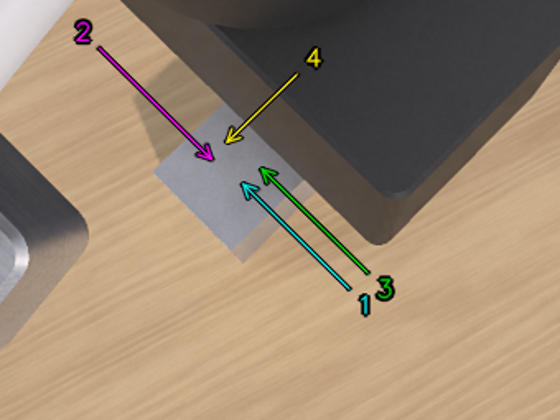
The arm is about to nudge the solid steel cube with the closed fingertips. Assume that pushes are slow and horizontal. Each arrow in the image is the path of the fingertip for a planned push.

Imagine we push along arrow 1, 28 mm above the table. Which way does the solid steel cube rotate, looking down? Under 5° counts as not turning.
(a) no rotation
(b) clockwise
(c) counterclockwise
a
